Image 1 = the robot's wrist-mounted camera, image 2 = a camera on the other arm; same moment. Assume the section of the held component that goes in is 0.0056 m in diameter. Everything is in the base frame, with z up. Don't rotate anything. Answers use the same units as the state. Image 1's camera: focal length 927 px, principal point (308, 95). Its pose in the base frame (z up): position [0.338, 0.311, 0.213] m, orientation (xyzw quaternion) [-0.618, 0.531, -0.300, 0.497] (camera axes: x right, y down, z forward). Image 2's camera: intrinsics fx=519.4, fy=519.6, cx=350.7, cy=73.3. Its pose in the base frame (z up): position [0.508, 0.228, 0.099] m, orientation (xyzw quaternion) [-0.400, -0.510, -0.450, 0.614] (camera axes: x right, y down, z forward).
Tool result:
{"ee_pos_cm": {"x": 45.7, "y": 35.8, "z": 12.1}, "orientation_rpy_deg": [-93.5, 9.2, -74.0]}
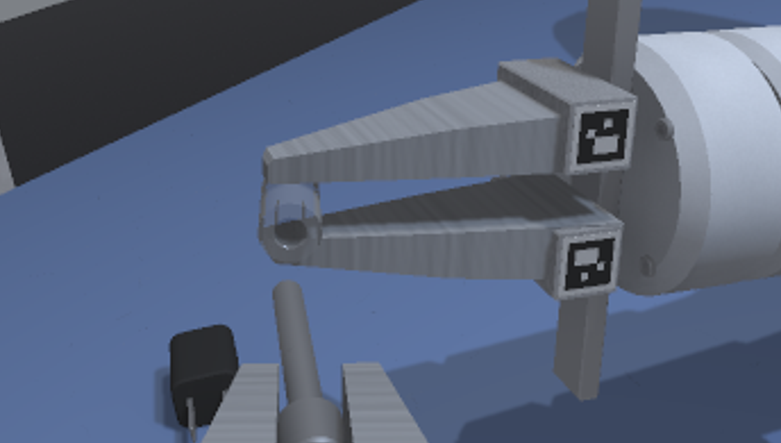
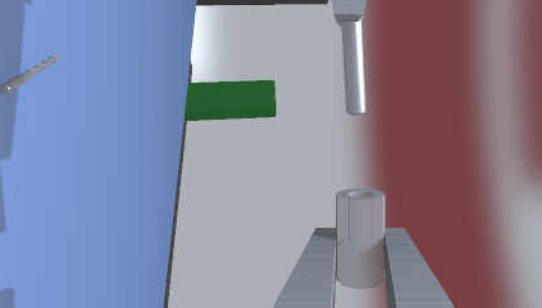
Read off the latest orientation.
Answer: [-93.5, 9.2, -74.0]
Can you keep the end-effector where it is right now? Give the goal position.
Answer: {"x": 45.7, "y": 35.8, "z": 12.1}
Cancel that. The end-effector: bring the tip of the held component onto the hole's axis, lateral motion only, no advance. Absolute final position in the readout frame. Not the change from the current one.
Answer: {"x": 45.7, "y": 35.7, "z": 12.2}
